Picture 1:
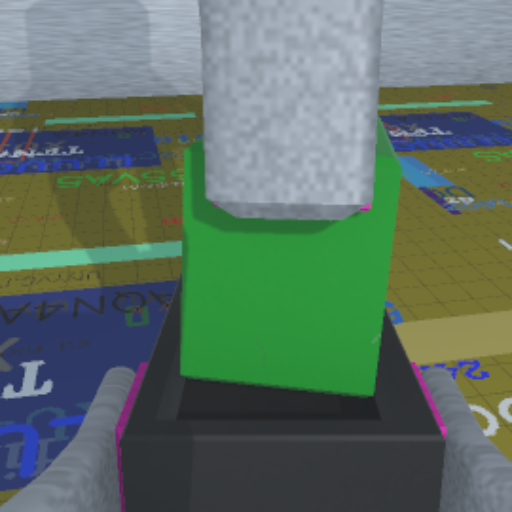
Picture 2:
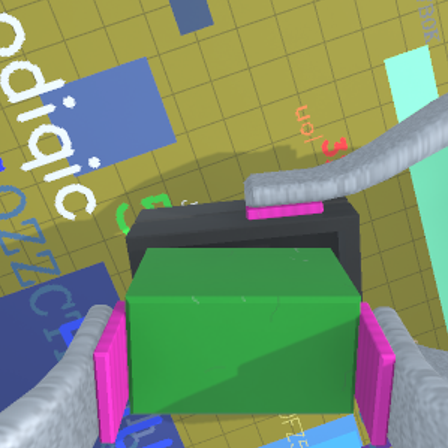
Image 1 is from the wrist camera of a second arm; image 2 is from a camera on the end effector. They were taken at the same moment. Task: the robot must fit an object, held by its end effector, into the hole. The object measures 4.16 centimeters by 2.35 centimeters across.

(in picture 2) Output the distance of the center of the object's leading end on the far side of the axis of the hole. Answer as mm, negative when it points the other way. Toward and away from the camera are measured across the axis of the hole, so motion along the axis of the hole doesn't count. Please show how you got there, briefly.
Picture 2: leading end at (238, 294), hole at (248, 297)
Picture 1: leading end at (288, 319), hole at (278, 333)
Let g be the gap along the axis, d the offset away from picture 2's camera, and s the offset to the right in picture 2
s ≈ -2.4 mm
In picture 2 it looks -0.8 mm out along the axis: 0.45 g + 0.89 d + 0.02 s = -0.8
In picture 1 it looks 2.0 mm out along the axis: 0.91 g + 0.02 d - 0.42 s = 2.0
Solving: g = 1.1 mm, d = -1.4 mm
Final answer: -1.4
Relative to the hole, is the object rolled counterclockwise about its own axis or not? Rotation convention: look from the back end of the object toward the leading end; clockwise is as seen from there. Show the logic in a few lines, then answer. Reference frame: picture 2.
Across its leading end, its midline runs from (153, 294) to (323, 294)
Matched to the hole, that would run from (154, 302) to (323, 285)
So it's rolled about 6° clockwise
Final answer: No
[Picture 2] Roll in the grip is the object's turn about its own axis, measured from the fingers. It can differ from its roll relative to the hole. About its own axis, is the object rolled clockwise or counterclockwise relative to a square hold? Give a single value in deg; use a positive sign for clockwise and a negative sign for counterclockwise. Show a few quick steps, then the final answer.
Across its leading end, its midline runs from (153, 294) to (323, 294)
Square in the fingers, that would run from (153, 294) to (323, 294)
So it's rolled about 0°
Final answer: 0
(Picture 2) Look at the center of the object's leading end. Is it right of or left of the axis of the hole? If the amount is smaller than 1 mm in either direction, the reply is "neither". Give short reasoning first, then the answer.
Leading end at (238, 294), hole at (248, 297)
Gap along the axis ≈ 1.1 mm
Pushed straight in, it lands at (238, 291)
Its miss has a component of 10.0 px left
Scale that way ≈ 4.22 px/mm
Offset = 10.0 / 4.22 = 2.4 mm
Final answer: Left
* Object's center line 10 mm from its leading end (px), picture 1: (293, 257)
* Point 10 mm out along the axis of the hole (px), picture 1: (278, 269)
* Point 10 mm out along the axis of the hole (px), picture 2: (250, 318)
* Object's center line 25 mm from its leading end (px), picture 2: (241, 347)
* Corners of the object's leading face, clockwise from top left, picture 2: (152, 250), (325, 250), (321, 336), (154, 336)
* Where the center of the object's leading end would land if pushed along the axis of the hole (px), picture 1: (288, 326)
